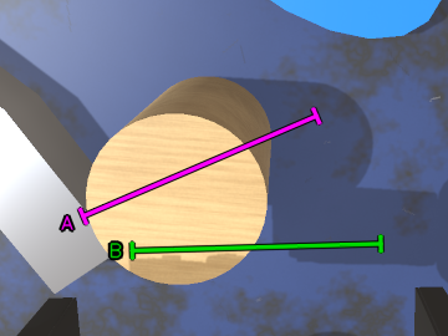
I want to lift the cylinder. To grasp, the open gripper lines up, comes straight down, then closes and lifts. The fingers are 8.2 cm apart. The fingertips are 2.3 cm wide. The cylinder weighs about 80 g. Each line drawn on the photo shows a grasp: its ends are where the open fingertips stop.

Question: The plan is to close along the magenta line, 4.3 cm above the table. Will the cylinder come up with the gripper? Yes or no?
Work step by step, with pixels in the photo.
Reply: Open fingertips: [83, 216] and [316, 116]
Way in: clear.
The fingers overlap it by 2.6 cm from their tips.
Width at the pads: 4.9 cm
Once gripped, the pads press on it head-on.
Weight: about 80 g
Center of mass: [195, 164], 0.1 cm horizontally from the middle of where it's gripped
The pads can hold that.
Answer: Yes
